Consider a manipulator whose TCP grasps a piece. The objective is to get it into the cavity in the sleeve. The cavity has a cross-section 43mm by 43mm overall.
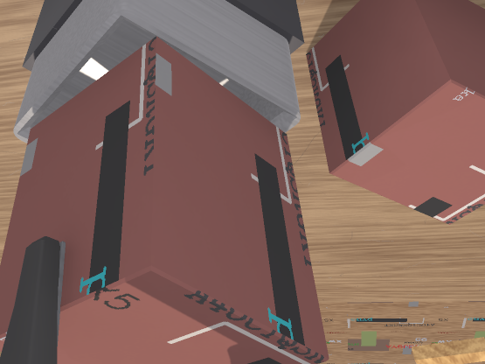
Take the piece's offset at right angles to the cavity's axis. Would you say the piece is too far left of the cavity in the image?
No
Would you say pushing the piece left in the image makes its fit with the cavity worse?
No
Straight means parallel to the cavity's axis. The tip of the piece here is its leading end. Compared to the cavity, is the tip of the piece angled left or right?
Left.
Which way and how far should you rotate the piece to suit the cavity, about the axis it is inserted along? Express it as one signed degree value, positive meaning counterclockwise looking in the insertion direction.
+10°
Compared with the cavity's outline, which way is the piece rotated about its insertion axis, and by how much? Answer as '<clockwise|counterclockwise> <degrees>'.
clockwise 10
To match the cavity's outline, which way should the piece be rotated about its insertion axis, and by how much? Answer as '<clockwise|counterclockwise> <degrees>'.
counterclockwise 10
